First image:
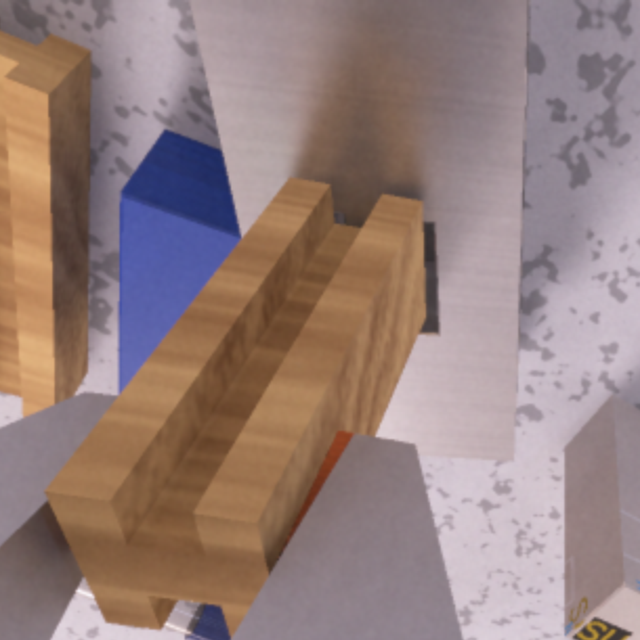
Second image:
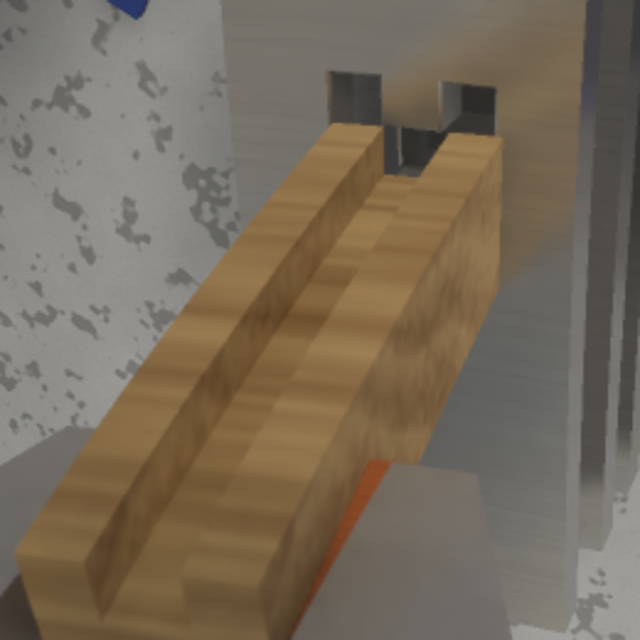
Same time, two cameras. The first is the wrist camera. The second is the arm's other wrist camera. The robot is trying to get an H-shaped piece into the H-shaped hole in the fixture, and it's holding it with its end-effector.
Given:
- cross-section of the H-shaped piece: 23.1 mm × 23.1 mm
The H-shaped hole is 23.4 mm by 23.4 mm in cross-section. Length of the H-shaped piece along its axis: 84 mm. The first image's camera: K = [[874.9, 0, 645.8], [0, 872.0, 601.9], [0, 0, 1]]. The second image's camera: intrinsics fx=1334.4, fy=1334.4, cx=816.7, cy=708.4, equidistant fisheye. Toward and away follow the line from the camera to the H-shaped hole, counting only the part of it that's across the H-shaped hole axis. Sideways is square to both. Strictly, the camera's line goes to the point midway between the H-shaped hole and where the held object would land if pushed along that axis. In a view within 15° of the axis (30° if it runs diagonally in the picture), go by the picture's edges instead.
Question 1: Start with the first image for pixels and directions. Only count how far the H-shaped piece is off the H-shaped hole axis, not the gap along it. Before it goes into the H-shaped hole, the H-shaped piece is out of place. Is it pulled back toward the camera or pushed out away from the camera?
Pulled back
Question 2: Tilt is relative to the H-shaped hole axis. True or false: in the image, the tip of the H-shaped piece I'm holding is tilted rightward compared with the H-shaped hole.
True
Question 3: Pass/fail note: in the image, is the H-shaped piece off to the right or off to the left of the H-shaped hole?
Off to the left
